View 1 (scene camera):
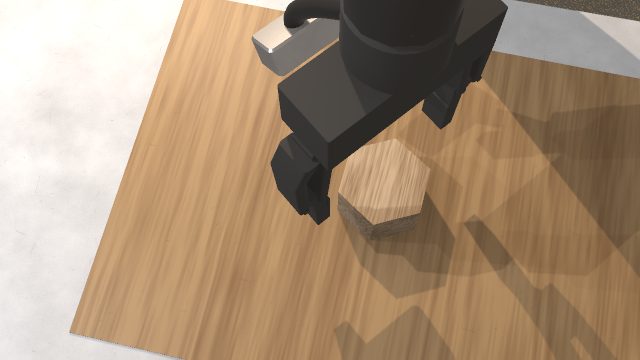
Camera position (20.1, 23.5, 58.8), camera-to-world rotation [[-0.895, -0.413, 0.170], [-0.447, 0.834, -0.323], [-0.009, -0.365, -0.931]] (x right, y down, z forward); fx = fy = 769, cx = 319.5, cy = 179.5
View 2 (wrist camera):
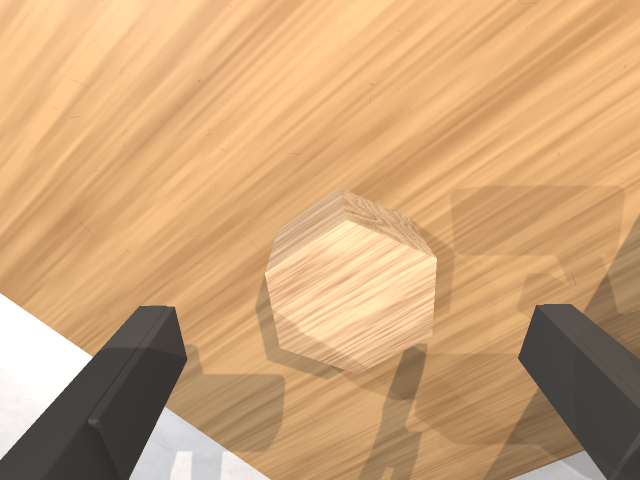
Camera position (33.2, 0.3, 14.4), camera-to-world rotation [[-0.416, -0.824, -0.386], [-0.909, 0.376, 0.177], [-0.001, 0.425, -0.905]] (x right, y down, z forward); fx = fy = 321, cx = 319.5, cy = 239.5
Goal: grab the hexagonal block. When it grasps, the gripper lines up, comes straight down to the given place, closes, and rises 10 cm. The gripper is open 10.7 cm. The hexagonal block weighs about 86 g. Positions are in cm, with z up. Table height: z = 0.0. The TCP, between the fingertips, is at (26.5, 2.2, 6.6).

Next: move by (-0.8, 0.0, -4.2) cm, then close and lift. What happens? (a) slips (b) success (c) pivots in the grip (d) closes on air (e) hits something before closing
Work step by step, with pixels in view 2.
Open fingertips: (229, 279) and (473, 278)
Their height above the table: 2.3 cm
Way in: clear.
The fingers overlap it by 1.7 cm from their tips.
Width at the pads: 6.5 cm
Once gripped, the pads press on it about 5° from head-on.
Weight: about 86 g
Center of mass: (348, 278), 0.2 cm horizontally from the middle of where it's gripped
The pads can hold that.
Answer: b

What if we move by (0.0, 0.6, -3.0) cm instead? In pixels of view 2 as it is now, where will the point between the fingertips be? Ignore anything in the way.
(332, 286)
